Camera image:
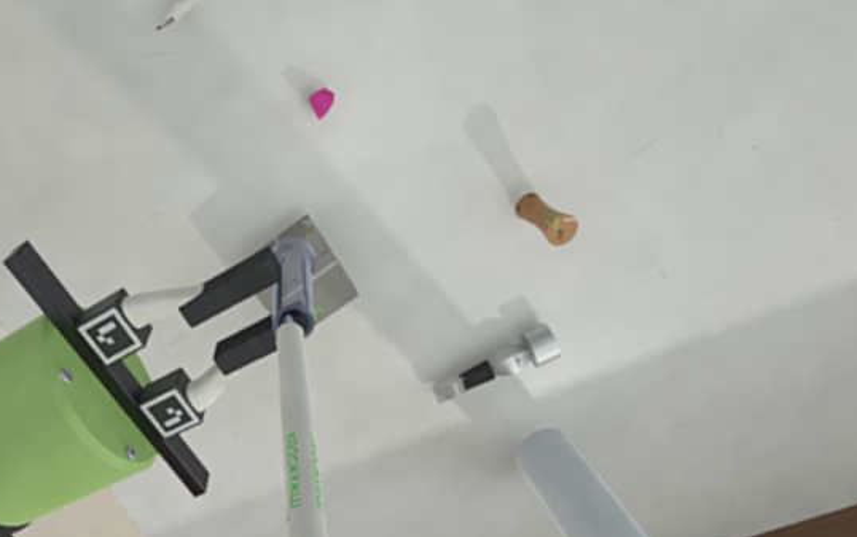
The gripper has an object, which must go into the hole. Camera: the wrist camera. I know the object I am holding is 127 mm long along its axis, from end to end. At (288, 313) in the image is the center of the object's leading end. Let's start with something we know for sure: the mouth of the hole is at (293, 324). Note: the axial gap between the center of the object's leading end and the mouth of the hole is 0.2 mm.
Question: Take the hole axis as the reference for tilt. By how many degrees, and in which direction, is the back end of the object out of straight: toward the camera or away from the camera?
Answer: 4°, away from the camera
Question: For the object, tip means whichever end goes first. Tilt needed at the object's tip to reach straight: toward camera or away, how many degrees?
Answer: Away, 4°
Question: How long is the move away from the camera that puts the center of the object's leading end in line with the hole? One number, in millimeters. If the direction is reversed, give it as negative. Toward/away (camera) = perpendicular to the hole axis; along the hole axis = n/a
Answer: 3
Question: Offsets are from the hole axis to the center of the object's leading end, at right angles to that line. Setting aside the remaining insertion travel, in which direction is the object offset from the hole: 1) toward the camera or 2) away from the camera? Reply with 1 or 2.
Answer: 1
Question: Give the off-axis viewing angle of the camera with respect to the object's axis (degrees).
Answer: 29°
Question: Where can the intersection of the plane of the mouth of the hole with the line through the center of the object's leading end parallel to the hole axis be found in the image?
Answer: (288, 313)
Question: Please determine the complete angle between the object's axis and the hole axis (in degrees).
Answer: 5°
